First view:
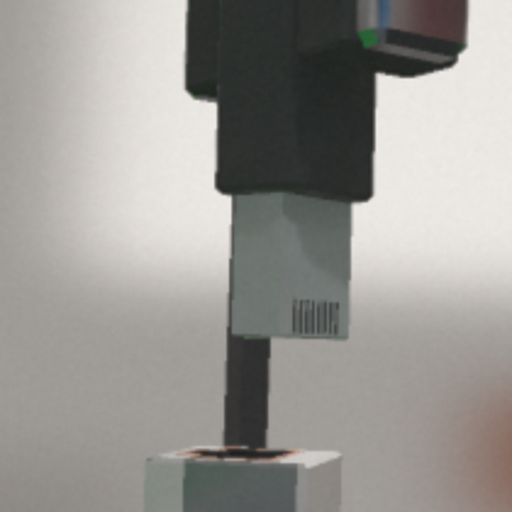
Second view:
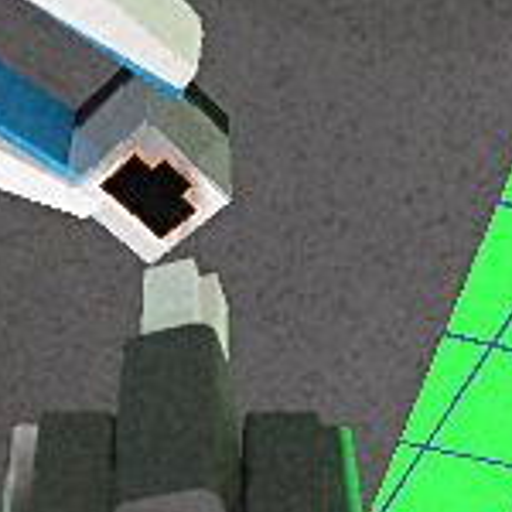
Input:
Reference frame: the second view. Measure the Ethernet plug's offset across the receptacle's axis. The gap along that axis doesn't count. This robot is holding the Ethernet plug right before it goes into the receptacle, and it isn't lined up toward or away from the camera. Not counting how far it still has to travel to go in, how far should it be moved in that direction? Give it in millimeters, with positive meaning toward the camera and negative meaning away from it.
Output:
+7.5 mm
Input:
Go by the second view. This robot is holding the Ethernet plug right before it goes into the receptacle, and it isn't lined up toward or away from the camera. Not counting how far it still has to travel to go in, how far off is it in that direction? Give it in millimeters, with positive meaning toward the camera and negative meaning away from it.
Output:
-7.5 mm
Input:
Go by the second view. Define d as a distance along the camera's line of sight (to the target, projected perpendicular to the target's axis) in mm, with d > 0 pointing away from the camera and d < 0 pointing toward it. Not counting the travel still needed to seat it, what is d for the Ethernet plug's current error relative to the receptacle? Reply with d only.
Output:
7.5
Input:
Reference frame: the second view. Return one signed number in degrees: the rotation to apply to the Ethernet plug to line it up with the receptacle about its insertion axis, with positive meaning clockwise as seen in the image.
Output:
-27
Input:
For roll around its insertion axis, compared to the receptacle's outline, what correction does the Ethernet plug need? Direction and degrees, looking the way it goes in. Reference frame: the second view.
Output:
Counterclockwise 27°
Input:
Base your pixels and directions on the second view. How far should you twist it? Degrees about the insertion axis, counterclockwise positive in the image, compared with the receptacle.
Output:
+27
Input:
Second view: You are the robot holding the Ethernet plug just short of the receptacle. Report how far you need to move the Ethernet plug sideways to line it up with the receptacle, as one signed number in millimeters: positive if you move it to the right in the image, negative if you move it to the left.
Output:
-4.8 mm
